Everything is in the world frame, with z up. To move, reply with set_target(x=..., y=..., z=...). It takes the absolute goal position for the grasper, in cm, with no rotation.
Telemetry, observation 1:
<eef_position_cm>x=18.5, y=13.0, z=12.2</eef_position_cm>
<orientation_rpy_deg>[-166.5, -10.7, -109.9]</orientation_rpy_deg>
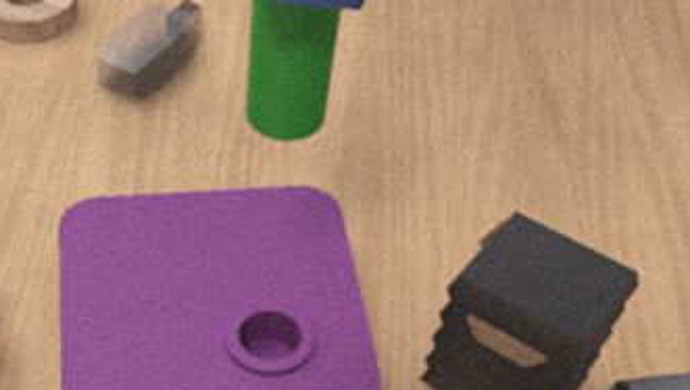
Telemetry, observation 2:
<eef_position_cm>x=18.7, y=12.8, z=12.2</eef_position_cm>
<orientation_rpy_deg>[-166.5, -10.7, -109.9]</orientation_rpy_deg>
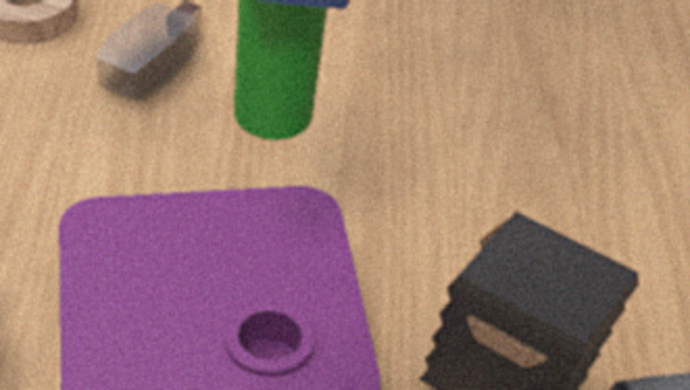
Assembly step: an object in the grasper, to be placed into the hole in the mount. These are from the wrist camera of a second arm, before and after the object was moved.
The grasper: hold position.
set_target(x=18.7, y=12.8, z=12.2)
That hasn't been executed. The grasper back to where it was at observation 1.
set_target(x=18.5, y=13.0, z=12.2)
